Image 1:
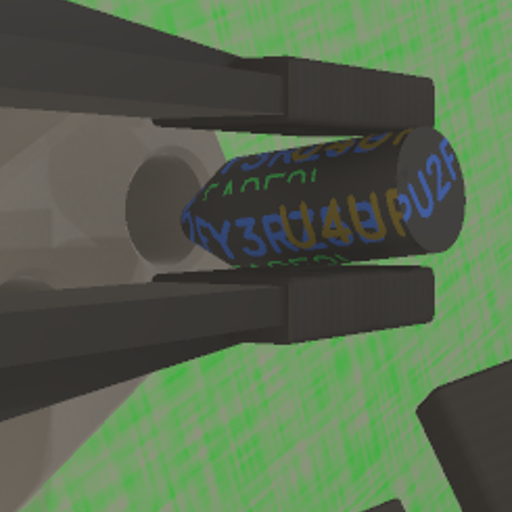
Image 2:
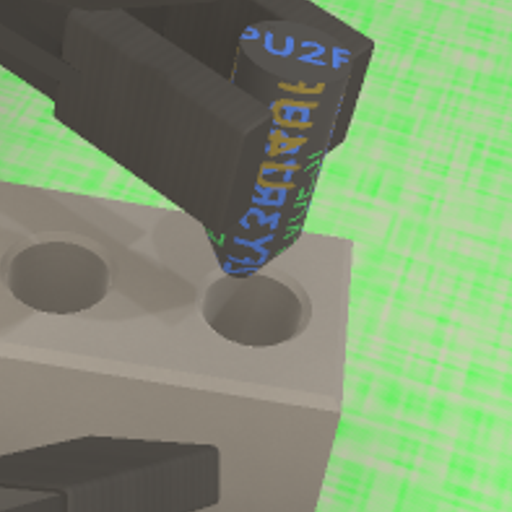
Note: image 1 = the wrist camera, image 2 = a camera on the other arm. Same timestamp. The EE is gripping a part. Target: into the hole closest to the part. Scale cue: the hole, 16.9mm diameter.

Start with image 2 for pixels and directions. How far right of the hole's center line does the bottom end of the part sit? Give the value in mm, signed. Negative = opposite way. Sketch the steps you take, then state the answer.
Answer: Tip at x=237, y=266, hole at x=253, y=303
Gap along the axis ≈ 7.4 mm
Pushed straight in, it lands at x=231, y=298
Its miss has a component of 22.6 px left
Scale that way ≈ 6.09 px/mm
Offset = 22.6 / 6.09 = 3.7 mm
Answer: -3.7
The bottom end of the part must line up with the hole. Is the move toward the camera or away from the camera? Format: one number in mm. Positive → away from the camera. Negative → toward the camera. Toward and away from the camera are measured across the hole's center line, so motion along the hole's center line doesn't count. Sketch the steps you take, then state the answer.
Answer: Image 2: tip at x=237, y=266, hole at x=253, y=303
Image 1: tip at x=194, y=222, hole at x=172, y=210
Let g be the gap along the axis, d the offset away from image 2's camera, and s the offset to the right in image 2
s ≈ -3.7 mm
In image 2 it looks 5.4 mm out along the axis: 0.71 g + 0.7 d + 0.01 s = 5.4
In image 1 it looks 3.1 mm out along the axis: 0.73 g - 0.36 d + 0.59 s = 3.1
Solving: g = 7.4 mm, d = 0.3 mm
Answer: -0.3
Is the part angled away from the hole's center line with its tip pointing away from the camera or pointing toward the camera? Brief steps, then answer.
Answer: Tip at x=237, y=266
30 mm back along its center line: x=279, y=113
If it were straight, that would be at x=263, y=120
The difference has a component of 10.9 px away from the camera
At about 4.1 px/mm, that's 10.9 / 4.1 = 2.7 mm
Its back end leans asin(2.7 / 30) = 5° that way, so its tip points toward the camera
Answer: toward
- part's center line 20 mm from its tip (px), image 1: x=304, y=207
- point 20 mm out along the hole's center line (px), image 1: x=276, y=210
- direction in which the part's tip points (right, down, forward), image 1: [-0.85, 0.11, 0.51]
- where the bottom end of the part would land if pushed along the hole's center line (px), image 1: x=156, y=222
